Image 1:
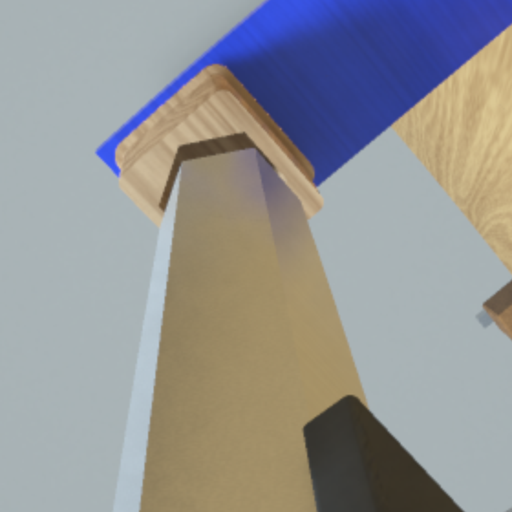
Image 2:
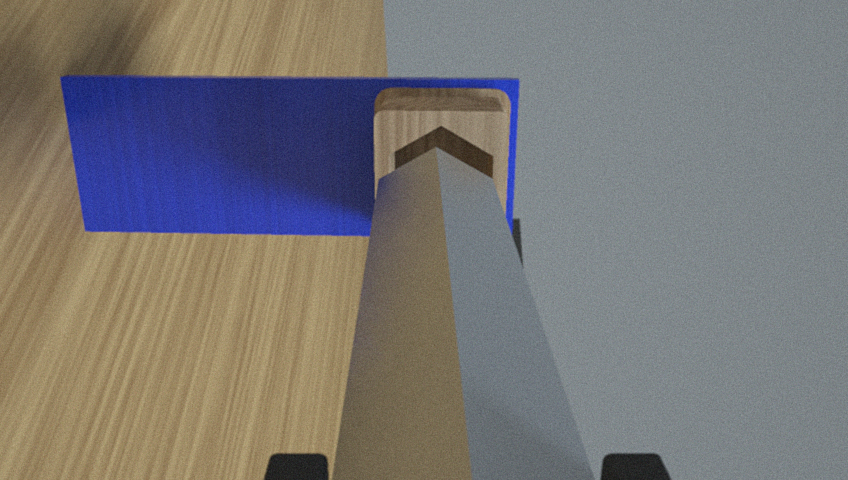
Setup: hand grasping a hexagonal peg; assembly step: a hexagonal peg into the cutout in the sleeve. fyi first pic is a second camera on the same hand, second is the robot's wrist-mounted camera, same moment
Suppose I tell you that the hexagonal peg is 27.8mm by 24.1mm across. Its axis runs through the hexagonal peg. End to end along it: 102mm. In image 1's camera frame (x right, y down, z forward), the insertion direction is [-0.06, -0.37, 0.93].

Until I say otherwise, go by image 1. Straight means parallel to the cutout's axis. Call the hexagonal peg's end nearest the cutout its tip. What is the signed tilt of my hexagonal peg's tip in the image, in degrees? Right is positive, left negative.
3°
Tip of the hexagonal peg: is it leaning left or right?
Right.
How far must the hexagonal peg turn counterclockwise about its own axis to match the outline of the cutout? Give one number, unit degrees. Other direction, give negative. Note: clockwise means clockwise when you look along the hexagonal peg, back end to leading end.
0
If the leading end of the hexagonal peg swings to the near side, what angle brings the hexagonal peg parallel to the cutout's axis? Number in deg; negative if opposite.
+1
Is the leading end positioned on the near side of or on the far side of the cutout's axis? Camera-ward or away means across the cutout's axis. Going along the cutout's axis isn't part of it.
Near side
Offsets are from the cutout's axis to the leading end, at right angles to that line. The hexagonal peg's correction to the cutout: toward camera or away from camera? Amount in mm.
Away from camera, 1.2 mm.
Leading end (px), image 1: (230, 213)
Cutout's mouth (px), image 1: (222, 192)
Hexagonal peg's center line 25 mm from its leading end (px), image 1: (233, 263)
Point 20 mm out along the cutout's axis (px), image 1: (230, 224)
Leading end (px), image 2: (435, 210)
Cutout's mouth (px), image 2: (440, 184)
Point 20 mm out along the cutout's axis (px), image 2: (439, 210)
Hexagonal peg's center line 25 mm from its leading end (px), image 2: (438, 256)
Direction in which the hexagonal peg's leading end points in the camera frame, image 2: [0.00, -0.37, 0.93]
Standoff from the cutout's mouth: 0.0171 m
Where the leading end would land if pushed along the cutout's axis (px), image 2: (436, 188)
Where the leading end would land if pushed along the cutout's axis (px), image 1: (223, 187)
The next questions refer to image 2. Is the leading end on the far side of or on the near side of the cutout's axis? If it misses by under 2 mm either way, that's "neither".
neither
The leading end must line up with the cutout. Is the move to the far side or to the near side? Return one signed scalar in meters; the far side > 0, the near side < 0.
-0.0009
